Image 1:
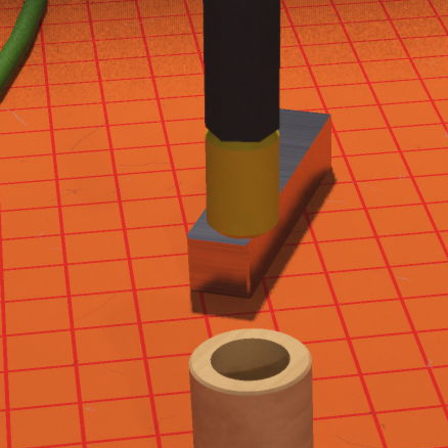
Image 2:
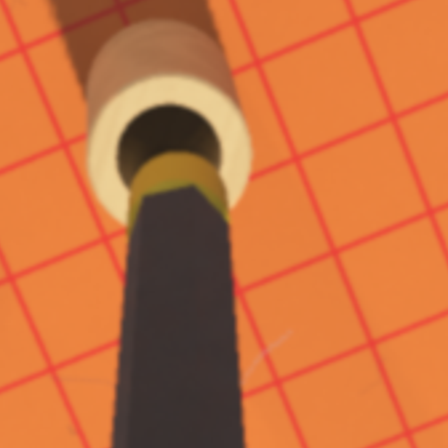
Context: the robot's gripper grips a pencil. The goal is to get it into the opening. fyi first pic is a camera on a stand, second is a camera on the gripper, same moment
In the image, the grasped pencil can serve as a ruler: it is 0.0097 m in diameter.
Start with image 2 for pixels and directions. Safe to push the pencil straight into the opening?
Yes. It's lined up and straight, so slide it straight in.

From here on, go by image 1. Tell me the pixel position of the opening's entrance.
(250, 359)

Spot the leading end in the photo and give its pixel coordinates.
(242, 225)

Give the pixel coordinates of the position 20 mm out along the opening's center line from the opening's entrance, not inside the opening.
(245, 233)

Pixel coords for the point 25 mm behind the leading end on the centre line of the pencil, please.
(241, 51)

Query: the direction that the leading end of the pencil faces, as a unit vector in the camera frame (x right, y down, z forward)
[-0.03, 0.84, 0.54]

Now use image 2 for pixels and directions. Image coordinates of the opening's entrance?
(168, 156)

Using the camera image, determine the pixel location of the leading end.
(178, 200)

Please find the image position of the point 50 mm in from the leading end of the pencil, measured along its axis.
(177, 333)

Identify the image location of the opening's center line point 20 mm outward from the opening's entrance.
(174, 197)

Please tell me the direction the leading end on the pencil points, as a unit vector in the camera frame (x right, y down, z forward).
[0.02, -0.34, 0.94]

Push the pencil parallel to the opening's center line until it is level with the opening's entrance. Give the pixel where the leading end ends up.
(172, 157)

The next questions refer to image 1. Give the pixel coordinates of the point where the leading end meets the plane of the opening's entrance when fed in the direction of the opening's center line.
(247, 358)

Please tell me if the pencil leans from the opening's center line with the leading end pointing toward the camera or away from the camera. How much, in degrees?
0°
